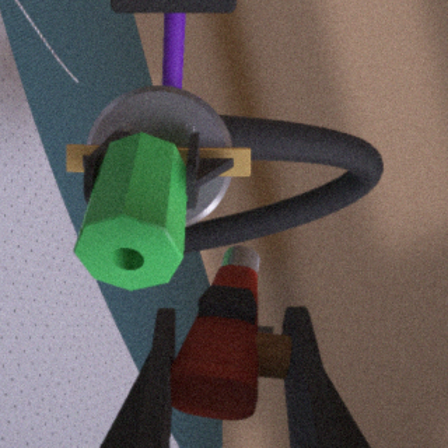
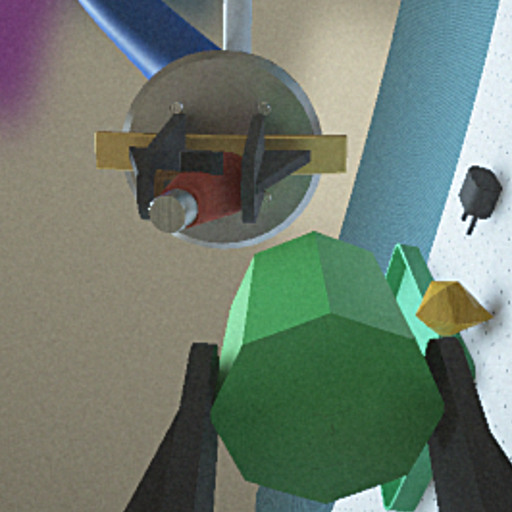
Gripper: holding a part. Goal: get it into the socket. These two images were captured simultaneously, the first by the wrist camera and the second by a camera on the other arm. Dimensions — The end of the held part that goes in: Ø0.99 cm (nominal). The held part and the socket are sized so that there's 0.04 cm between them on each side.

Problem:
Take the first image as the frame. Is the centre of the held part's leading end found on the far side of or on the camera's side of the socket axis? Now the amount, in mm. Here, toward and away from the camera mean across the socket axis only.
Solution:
camera's side, 20.3 mm
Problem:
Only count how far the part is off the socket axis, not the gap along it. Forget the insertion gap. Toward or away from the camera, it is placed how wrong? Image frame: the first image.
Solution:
Too much toward the camera
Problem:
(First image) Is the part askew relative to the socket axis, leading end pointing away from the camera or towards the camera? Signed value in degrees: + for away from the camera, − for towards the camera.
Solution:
0
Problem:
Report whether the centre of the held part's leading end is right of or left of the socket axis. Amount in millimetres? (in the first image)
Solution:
right, 33.2 mm
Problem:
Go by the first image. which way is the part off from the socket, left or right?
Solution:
right
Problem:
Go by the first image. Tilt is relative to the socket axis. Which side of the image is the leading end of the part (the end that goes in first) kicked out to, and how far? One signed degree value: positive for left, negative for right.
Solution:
-11°
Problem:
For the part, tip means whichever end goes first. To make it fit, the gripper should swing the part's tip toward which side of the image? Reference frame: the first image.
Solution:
Left
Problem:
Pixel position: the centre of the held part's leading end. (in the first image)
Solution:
(241, 257)
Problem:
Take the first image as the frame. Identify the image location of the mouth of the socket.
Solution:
(127, 259)
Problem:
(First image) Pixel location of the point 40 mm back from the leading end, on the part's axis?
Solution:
(214, 380)
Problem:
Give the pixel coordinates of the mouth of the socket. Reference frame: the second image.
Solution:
(312, 311)
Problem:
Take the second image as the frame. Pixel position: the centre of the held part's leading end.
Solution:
(167, 214)
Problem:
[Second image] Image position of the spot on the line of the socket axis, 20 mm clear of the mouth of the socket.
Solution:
(308, 282)
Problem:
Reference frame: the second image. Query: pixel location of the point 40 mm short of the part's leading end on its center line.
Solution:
(214, 185)
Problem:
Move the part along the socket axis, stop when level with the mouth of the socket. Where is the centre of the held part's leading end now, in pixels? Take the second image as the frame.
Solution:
(155, 230)
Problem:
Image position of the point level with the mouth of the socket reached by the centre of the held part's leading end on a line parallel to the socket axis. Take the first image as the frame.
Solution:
(238, 219)
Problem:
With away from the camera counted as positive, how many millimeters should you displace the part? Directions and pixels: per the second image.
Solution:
10.5 mm
